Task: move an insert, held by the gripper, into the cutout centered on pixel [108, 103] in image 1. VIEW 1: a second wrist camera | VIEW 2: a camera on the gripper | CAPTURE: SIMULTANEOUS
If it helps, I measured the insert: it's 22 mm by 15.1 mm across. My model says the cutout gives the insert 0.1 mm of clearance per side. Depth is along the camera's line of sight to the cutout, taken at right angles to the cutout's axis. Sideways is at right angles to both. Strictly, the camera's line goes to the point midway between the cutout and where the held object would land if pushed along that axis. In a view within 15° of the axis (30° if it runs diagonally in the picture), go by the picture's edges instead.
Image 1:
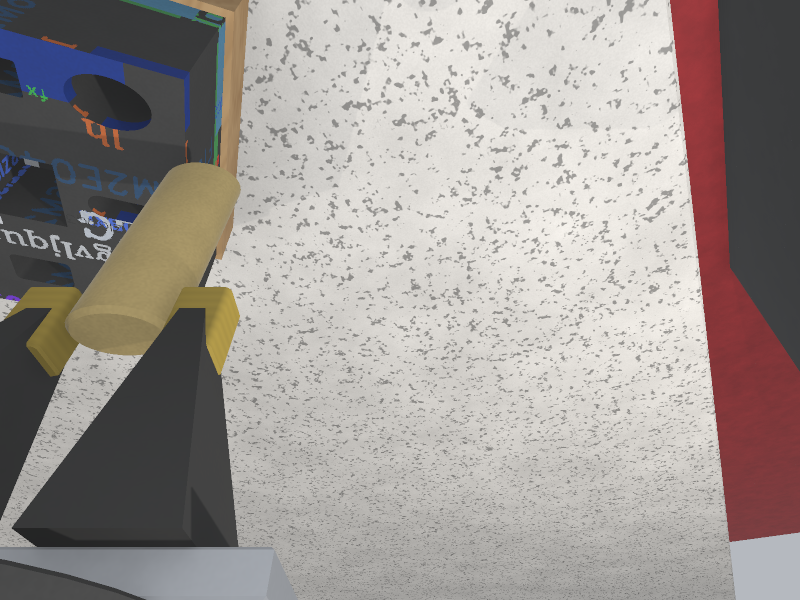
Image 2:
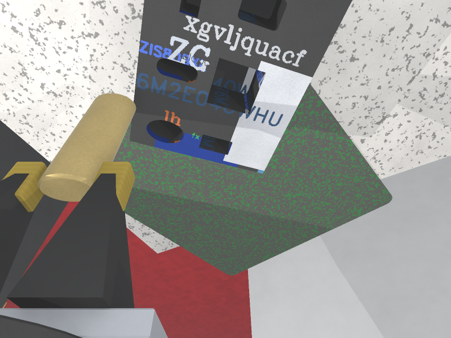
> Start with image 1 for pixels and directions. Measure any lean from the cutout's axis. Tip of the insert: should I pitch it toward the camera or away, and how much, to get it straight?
Toward, 3°
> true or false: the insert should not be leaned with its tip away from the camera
true
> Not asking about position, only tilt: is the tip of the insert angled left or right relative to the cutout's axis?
Right
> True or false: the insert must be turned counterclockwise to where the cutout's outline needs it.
False
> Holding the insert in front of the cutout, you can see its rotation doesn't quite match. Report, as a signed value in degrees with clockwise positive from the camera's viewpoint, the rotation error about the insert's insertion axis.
-17 degrees
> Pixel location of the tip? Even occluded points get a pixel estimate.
(204, 184)
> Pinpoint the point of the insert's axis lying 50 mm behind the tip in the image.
(138, 299)
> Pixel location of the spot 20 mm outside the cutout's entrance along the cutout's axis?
(76, 141)
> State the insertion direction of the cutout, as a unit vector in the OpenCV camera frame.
[-0.01, -0.74, 0.67]
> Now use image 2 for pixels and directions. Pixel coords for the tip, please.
(115, 105)
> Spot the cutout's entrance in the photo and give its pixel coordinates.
(165, 131)
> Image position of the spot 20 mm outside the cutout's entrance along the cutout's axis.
(158, 151)
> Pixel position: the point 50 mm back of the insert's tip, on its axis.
(78, 170)
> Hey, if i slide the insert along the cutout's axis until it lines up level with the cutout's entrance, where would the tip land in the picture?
(119, 98)
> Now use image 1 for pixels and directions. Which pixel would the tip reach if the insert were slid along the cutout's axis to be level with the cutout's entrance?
(210, 169)
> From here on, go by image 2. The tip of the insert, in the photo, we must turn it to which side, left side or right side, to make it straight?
right
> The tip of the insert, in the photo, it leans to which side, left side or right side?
left
